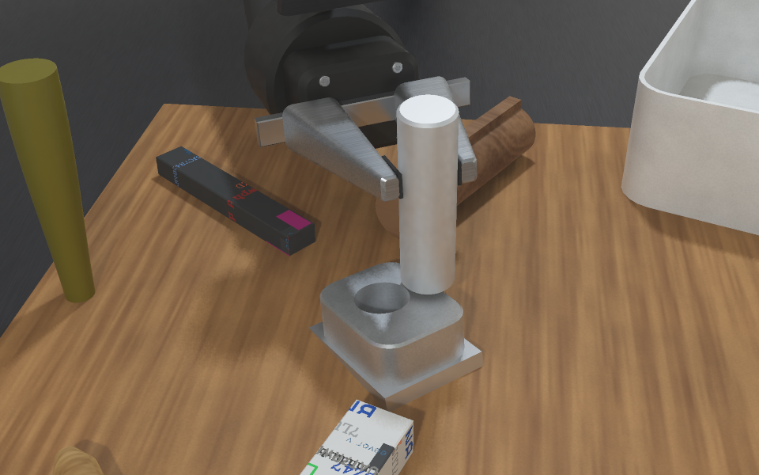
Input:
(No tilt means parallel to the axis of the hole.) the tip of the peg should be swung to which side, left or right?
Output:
right
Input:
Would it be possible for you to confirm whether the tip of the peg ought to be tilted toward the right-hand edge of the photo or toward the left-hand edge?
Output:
It ought to be tilted toward the right-hand edge.
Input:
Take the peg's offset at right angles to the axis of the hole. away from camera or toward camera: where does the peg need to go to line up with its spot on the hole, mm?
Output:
toward camera, 8.5 mm
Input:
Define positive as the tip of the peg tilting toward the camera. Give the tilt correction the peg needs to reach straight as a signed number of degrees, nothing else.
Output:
8.5
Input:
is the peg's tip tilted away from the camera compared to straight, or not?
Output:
yes
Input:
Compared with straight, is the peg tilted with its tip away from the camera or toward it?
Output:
It's tilted with its tip away from the camera.
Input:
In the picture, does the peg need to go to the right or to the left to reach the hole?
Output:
It needs to go to the left.
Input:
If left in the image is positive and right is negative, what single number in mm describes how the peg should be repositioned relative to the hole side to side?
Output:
+19.5 mm
